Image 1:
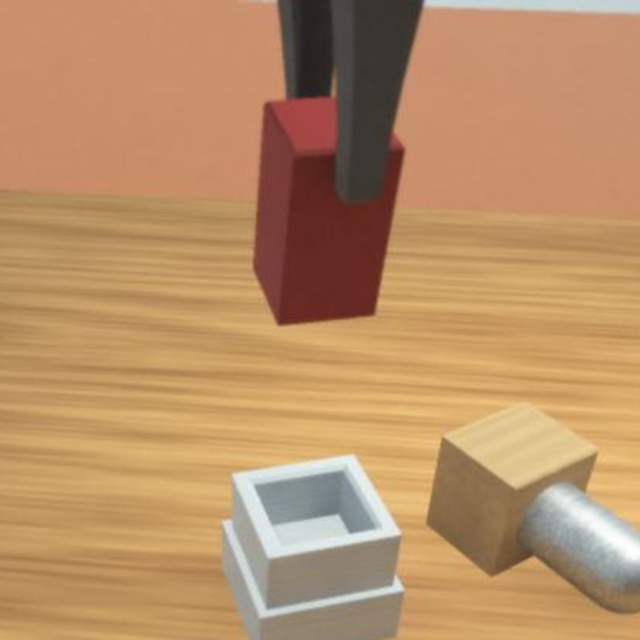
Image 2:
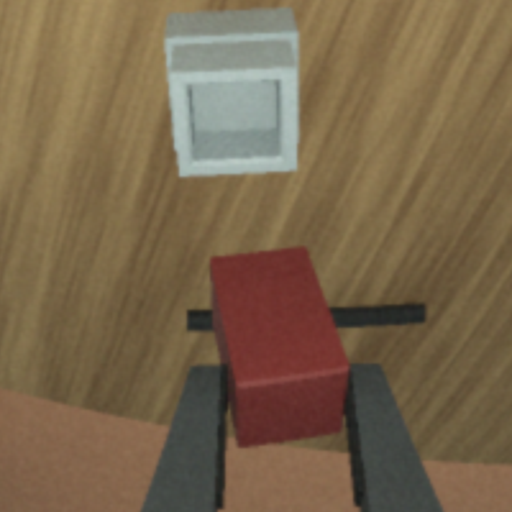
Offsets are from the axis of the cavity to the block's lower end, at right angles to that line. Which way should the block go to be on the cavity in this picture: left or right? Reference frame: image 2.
left
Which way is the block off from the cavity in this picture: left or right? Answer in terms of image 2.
right
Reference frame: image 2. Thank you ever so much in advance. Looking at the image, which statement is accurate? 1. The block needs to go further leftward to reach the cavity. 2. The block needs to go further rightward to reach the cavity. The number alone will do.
1
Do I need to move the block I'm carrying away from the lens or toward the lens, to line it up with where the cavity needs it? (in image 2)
I need to move it toward the lens.
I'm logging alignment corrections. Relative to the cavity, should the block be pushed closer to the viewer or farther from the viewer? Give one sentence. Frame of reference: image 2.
It should be pushed closer to the viewer.
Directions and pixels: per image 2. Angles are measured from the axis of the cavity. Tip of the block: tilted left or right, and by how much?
Left by 7°
